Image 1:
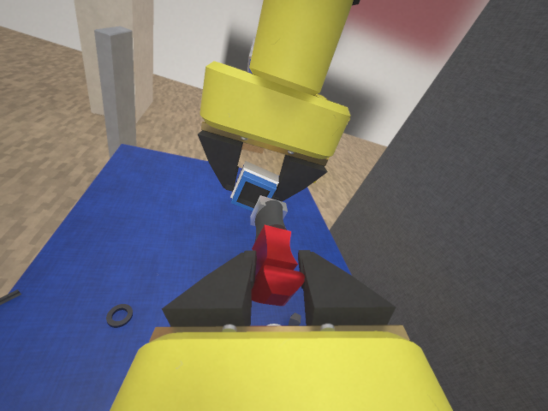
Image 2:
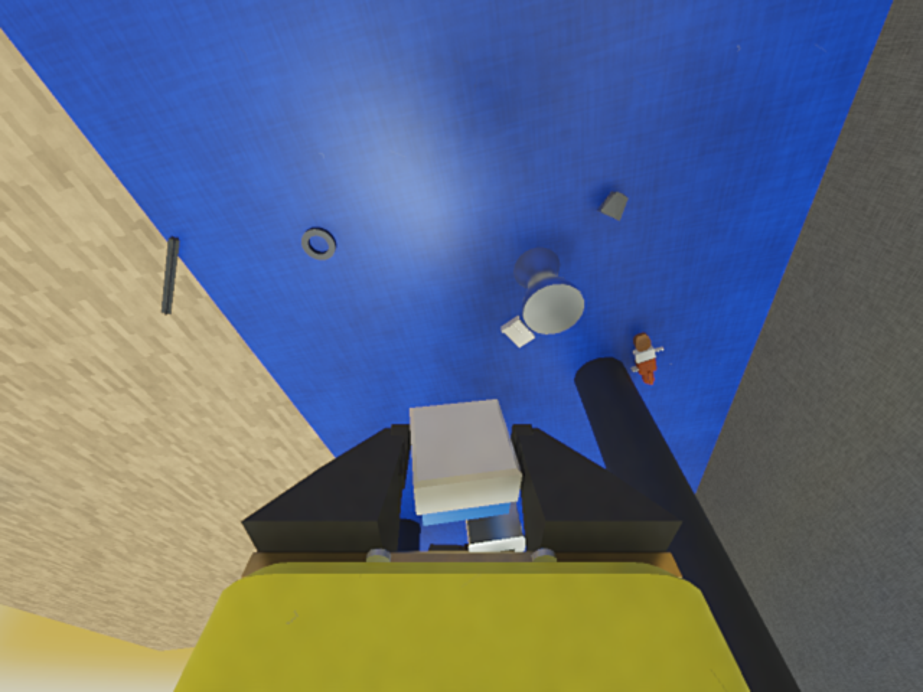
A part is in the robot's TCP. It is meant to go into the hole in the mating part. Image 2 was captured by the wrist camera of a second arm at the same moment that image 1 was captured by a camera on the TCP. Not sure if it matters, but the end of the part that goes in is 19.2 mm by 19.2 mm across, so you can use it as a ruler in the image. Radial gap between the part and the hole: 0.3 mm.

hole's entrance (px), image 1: (253, 196)
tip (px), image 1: (267, 208)
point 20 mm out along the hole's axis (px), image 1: (250, 211)
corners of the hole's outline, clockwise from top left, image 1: (245, 181), (270, 191), (259, 210), (236, 201)
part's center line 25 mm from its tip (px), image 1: (270, 234)
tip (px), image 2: (491, 514)
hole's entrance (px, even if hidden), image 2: (460, 482)
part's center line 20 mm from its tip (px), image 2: (494, 539)
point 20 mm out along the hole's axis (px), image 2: (459, 514)
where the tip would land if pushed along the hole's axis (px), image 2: (494, 489)
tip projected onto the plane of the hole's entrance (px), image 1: (268, 197)

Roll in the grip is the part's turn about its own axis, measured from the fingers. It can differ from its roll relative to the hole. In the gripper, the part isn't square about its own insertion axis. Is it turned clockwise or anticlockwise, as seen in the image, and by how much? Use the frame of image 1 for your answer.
clockwise, 24°

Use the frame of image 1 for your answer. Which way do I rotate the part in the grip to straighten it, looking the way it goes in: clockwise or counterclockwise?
counterclockwise

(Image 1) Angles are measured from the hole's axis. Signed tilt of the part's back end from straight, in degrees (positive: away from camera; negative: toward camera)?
+4°

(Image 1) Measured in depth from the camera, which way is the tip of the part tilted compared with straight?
Toward the camera

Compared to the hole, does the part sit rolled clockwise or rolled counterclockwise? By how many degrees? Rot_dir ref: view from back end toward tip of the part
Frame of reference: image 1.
3° counterclockwise

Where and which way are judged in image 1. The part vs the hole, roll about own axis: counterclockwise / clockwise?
counterclockwise

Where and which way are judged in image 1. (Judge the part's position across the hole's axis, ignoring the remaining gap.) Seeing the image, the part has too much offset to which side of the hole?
The right

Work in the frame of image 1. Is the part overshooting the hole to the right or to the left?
right

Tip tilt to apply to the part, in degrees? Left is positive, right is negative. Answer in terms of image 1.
-6°

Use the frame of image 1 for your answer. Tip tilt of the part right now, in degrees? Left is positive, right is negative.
+6°
